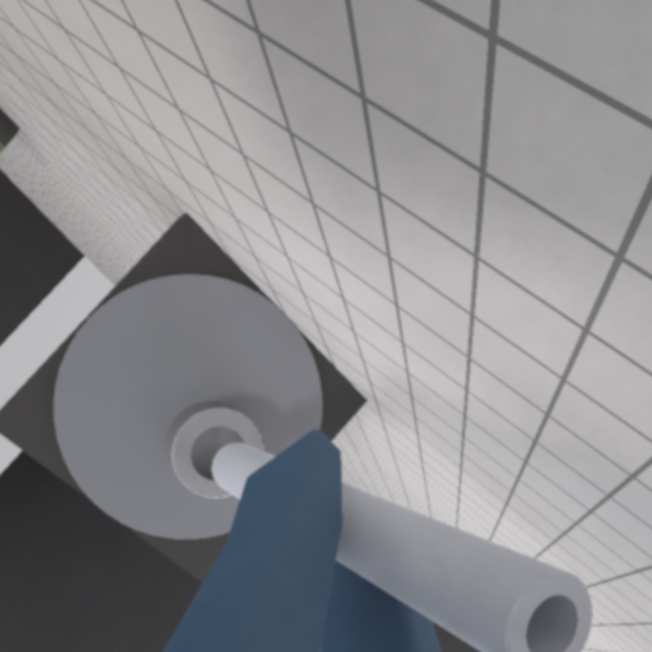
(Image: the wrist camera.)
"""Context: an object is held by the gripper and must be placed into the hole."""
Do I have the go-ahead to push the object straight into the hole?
Not yet. Swing the object's rear end 5° left and 4° down in the image, pivoting on its leading end. Then guide it straight in.
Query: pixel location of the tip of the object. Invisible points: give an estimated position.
(236, 467)
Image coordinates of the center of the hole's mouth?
(219, 454)
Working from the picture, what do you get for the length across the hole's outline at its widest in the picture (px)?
57 px
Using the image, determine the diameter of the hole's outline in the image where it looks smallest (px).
54 px
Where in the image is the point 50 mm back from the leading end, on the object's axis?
(316, 508)
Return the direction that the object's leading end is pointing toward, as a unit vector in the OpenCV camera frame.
[-0.44, -0.16, 0.89]
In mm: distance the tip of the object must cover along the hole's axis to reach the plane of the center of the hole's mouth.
16.4 mm
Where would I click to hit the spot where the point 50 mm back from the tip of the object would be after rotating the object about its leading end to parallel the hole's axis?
(297, 529)
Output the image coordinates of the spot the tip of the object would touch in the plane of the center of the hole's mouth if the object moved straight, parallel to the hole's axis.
(222, 453)
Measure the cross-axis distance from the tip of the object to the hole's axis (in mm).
1.0 mm
